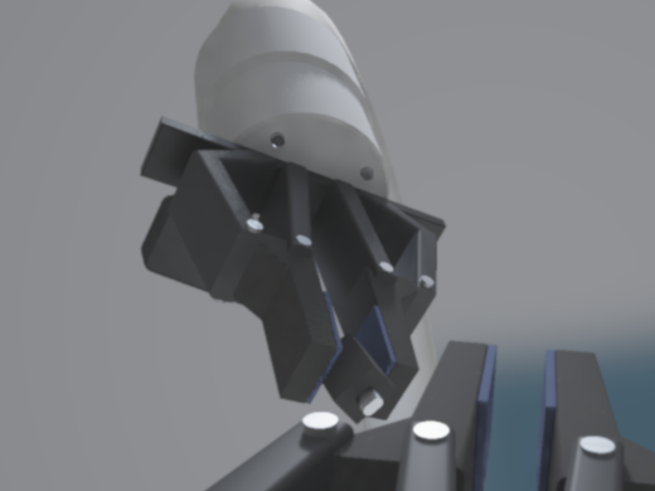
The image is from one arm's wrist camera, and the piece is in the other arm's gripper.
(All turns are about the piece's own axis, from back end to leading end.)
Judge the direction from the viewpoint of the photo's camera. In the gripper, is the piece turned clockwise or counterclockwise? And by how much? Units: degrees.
clockwise, 30°
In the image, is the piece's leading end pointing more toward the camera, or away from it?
toward
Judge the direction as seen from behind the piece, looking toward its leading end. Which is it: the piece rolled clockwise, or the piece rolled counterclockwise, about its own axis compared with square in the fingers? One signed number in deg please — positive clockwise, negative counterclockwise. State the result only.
-30
